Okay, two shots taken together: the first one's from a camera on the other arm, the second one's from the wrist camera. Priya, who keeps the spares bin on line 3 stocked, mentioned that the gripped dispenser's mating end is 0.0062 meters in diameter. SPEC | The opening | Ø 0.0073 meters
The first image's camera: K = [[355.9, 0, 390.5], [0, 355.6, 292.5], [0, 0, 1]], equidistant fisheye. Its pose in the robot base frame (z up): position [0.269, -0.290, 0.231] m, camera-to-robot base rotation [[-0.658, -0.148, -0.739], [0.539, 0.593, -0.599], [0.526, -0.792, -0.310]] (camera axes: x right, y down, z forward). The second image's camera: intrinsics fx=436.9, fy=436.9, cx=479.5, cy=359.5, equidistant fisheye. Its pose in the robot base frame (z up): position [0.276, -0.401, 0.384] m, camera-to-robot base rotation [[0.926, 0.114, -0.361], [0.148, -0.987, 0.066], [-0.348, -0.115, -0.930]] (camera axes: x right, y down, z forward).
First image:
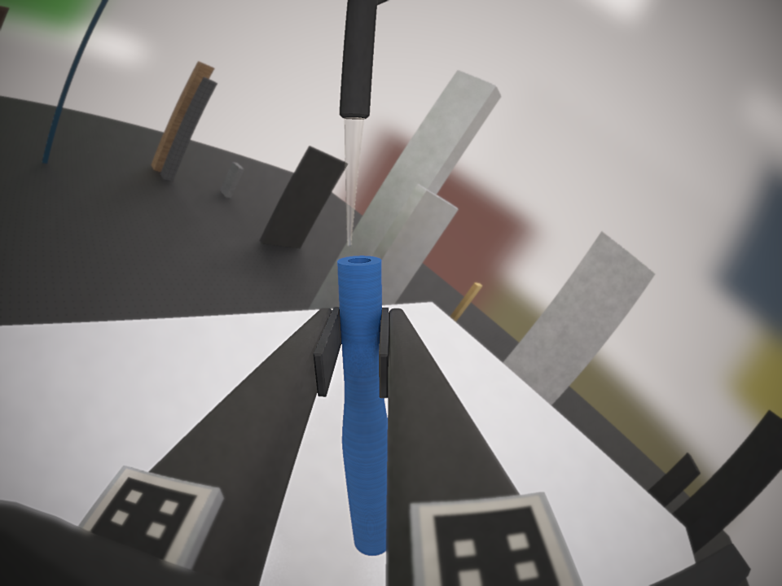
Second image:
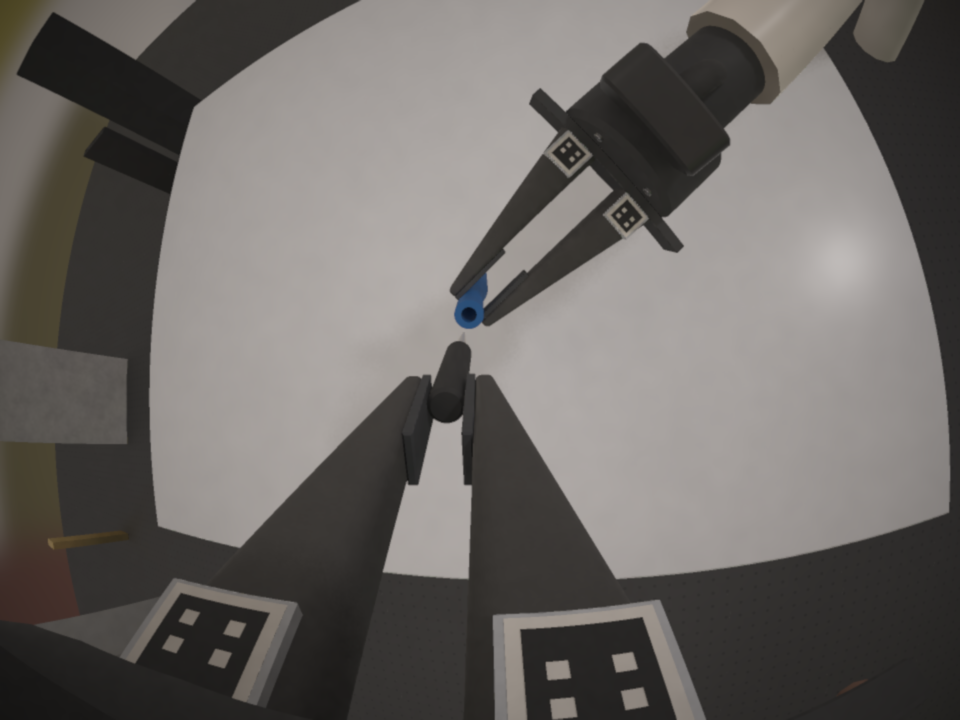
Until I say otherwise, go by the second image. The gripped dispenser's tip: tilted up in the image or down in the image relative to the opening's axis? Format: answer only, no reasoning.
Down

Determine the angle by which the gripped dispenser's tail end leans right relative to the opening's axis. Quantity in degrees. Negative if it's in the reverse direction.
0

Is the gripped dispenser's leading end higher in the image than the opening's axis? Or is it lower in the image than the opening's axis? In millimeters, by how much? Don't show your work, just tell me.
Lower, 7.9 mm
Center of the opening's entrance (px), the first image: (359, 260)
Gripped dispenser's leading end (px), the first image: (349, 245)
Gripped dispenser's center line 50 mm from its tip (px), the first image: (355, 92)
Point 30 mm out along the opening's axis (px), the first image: (357, 163)
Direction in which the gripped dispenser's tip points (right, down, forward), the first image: [-0.06, 0.93, 0.37]
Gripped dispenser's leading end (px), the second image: (463, 333)
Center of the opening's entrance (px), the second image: (468, 314)
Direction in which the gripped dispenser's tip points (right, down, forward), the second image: [0.01, -0.24, 0.97]
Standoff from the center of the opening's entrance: 3.3 mm
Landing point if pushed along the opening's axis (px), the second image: (464, 331)
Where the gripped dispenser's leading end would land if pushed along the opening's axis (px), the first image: (349, 255)

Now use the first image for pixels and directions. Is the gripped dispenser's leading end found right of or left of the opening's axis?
Left
